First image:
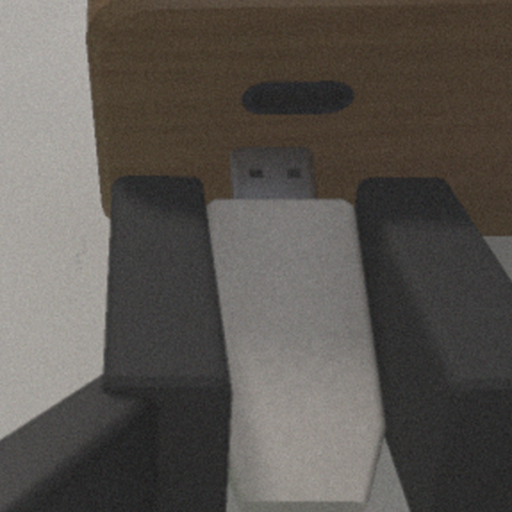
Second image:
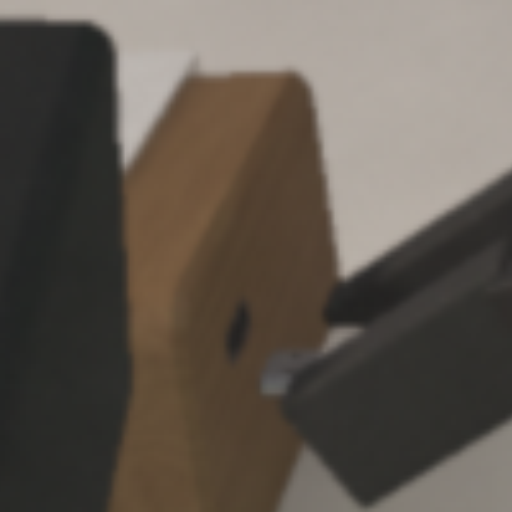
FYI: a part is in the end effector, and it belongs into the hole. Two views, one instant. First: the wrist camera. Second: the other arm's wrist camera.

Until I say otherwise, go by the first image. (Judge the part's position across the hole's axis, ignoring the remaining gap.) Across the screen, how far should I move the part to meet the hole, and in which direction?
3.1 mm to the right

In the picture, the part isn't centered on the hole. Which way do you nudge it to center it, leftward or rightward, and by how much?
Rightward, 3.1 mm

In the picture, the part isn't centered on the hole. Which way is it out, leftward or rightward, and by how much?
Leftward, 3.1 mm

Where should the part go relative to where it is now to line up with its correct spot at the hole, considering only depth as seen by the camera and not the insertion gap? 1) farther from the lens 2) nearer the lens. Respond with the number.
2
